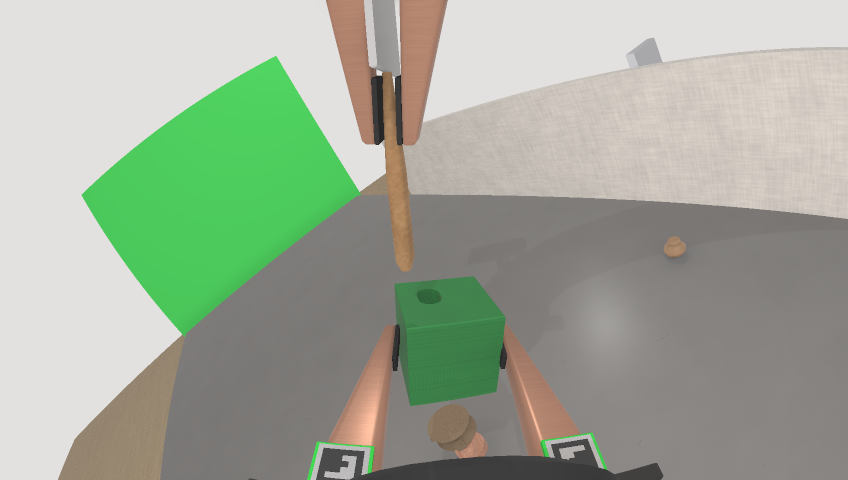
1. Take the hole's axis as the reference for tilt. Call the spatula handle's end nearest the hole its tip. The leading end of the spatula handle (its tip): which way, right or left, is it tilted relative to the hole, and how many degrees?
Right, 4°
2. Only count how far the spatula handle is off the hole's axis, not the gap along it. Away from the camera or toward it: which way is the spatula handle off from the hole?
toward
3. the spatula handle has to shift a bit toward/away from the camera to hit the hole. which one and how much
away, 9 mm
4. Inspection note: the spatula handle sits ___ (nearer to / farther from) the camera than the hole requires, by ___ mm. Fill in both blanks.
Nearer to, 9 mm
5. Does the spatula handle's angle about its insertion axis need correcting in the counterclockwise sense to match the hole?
Yes.
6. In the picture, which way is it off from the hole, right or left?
left
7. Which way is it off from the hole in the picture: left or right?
Left
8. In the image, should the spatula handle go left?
No
